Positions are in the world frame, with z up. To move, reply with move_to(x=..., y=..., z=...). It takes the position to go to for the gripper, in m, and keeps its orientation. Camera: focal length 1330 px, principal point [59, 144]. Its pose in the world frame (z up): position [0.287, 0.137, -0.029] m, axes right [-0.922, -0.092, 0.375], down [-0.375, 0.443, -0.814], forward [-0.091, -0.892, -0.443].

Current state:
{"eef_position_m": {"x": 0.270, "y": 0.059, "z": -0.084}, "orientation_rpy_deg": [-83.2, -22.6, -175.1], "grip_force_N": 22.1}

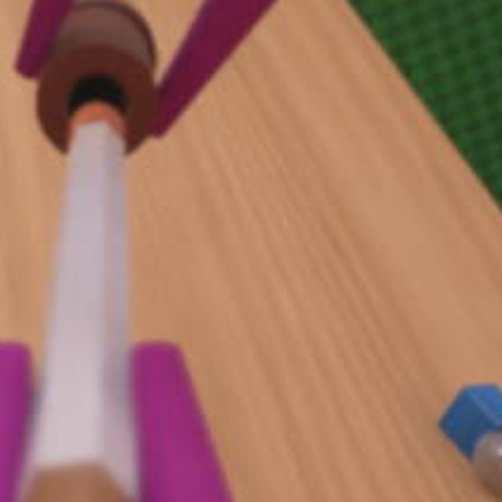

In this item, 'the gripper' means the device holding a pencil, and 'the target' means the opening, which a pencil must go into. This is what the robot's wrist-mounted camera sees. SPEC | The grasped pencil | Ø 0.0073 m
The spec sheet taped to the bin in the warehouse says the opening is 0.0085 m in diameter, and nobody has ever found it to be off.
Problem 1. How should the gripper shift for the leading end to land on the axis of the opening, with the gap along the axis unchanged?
move_to(x=0.271, y=0.059, z=-0.082)
